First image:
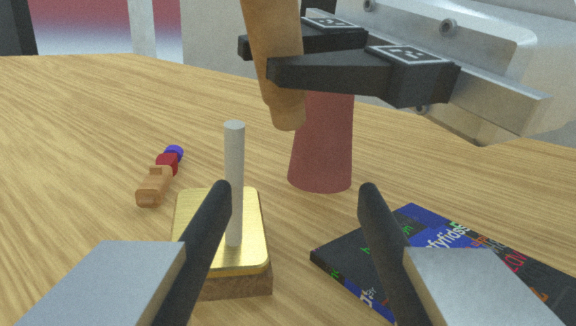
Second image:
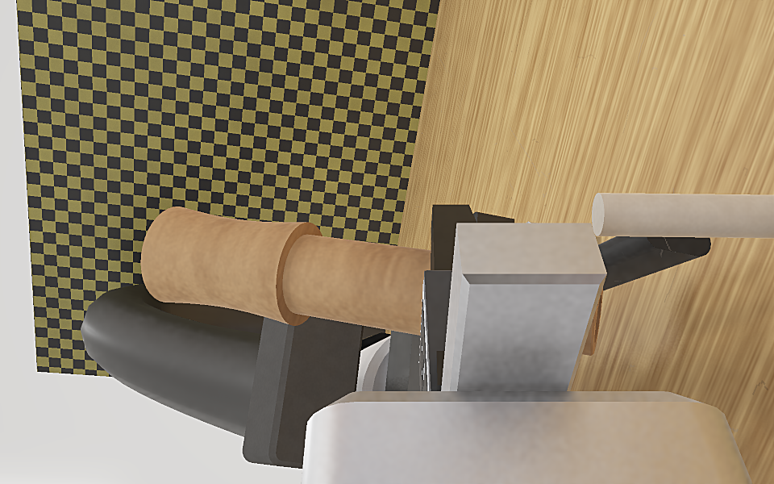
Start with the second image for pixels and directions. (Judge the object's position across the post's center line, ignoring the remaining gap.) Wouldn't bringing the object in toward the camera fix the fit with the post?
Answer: No
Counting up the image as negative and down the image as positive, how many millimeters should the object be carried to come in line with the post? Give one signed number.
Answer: -15.9 mm
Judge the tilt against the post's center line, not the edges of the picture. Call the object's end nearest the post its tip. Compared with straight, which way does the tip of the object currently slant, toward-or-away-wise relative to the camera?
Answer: Toward the camera
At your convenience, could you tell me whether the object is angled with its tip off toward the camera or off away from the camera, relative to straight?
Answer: Toward
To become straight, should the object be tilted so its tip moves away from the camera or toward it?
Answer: It should be tilted so its tip moves away from the camera.
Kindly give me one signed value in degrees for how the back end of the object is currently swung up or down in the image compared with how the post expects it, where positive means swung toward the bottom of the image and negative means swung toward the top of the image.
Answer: -7°
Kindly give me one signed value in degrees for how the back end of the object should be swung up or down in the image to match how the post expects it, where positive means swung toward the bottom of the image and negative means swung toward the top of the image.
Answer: +7°
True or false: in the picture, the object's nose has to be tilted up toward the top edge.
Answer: True
